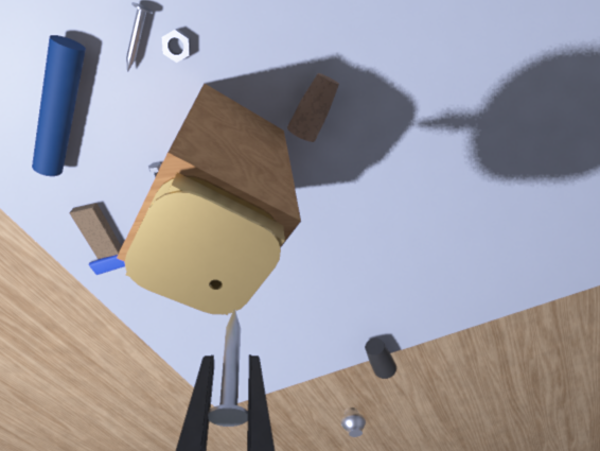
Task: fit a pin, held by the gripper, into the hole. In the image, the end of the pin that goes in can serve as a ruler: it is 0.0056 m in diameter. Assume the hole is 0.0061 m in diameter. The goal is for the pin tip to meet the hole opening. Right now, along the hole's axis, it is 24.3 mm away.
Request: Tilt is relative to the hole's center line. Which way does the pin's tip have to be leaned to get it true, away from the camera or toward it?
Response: Away
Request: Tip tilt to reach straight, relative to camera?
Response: 6° away from the camera.
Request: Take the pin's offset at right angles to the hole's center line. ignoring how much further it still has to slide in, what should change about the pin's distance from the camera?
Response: make it farther
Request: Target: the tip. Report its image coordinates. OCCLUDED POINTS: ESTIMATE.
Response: [234, 310]
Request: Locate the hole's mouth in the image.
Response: [215, 284]
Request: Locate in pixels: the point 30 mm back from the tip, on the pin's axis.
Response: [229, 386]
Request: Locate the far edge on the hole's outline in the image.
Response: [215, 289]
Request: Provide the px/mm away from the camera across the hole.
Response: 1.7
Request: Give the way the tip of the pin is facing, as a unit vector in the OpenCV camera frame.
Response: [-0.01, -0.63, 0.78]
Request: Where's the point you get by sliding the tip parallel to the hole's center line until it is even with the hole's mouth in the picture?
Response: [237, 268]
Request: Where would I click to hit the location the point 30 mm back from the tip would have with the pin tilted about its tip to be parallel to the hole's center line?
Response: [229, 381]
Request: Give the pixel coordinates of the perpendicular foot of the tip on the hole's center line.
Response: [210, 327]
